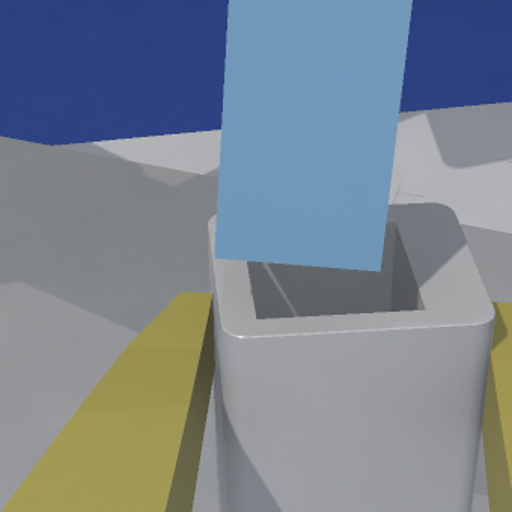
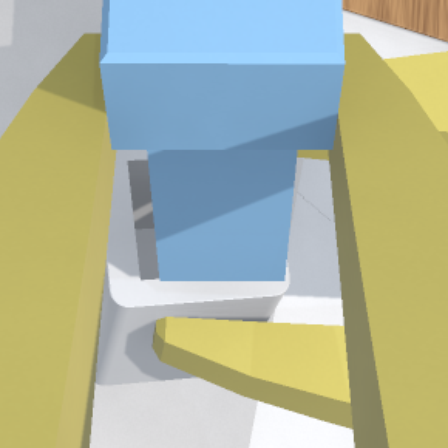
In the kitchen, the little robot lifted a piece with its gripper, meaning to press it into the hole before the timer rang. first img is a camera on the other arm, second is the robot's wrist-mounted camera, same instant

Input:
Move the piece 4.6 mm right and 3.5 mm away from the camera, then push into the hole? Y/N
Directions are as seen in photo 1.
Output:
No. Tilt the piece's back end 4° left and 9° towards the camera, pivoting on its tip. Turn it 8° counterclockwise, as seen from its back end. Then make that move, and slide it straight in.

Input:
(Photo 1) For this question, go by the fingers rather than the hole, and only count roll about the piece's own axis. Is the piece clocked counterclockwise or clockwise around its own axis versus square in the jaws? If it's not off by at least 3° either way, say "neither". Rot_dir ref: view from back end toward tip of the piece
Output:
neither
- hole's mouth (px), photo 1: [330, 268]
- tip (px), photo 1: [298, 233]
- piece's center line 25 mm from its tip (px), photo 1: [313, 52]
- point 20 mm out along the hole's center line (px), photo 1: [334, 142]
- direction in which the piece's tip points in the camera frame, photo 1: [-0.10, 0.88, 0.47]
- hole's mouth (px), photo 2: [196, 215]
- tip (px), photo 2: [222, 224]
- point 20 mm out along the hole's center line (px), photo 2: [213, 172]
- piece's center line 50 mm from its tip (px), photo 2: [222, 78]
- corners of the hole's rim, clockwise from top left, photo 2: [127, 160], [250, 153], [267, 270], [140, 280]
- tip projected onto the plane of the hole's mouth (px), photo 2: [215, 239]
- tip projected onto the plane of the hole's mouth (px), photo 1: [297, 281]

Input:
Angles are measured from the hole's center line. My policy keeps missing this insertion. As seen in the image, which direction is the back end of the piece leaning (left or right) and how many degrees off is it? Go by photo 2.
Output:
Left, 10 degrees
